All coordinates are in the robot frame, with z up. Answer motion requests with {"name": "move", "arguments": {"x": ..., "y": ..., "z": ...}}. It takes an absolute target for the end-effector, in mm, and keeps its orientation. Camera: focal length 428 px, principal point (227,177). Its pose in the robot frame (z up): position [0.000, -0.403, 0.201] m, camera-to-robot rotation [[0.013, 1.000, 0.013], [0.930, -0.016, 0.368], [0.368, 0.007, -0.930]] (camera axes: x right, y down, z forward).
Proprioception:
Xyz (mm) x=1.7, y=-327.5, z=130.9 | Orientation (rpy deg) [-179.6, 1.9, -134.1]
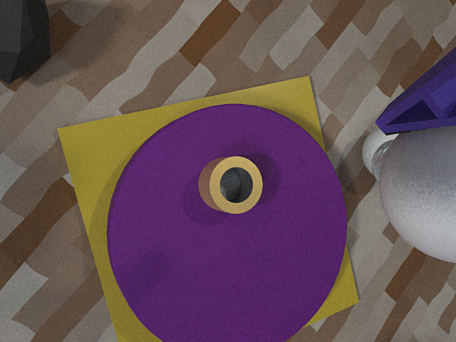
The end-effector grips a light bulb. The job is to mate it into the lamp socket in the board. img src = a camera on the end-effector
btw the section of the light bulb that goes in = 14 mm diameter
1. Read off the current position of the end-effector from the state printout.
x=1.7, y=-327.5, z=130.9

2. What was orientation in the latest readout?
[-179.6, 1.9, -134.1]
